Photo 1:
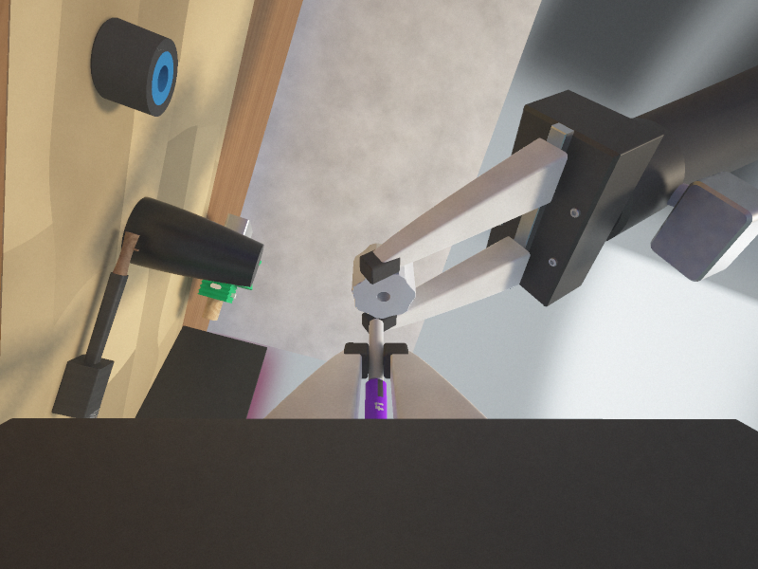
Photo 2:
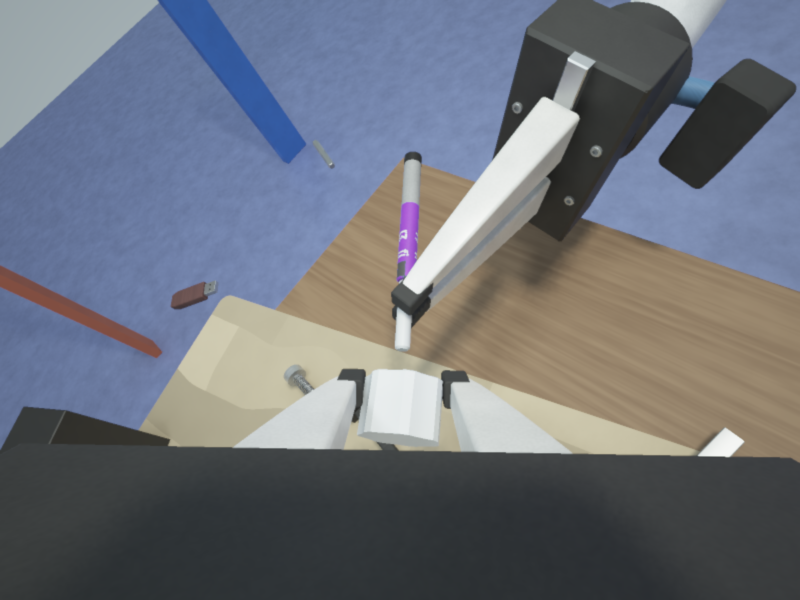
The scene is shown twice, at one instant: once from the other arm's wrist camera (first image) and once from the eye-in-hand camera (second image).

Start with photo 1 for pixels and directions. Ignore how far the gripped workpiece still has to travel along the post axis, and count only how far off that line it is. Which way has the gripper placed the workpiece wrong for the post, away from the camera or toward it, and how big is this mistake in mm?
Toward the camera, 1.7 mm.

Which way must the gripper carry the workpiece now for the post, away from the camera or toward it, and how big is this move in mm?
Away from the camera, 1.7 mm.

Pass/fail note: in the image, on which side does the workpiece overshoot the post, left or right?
Right

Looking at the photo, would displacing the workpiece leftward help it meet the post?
Yes

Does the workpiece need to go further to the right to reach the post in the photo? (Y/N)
N

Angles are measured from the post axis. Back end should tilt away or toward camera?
toward
